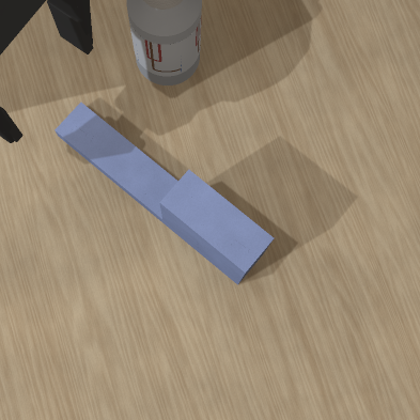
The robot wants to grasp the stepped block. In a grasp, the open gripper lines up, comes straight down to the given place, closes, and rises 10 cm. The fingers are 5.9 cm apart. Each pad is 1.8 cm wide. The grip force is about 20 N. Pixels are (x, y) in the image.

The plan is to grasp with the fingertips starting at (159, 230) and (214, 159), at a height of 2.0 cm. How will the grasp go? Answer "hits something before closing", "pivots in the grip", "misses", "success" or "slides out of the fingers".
success
